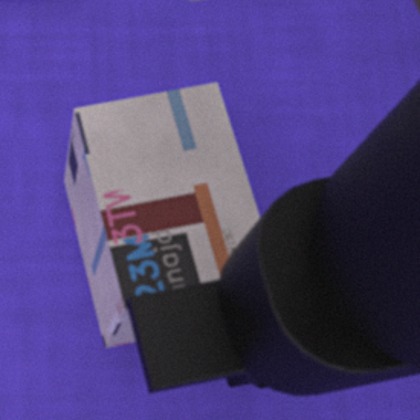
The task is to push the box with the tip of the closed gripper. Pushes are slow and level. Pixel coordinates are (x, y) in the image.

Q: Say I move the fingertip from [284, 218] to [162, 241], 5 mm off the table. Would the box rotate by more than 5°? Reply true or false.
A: false
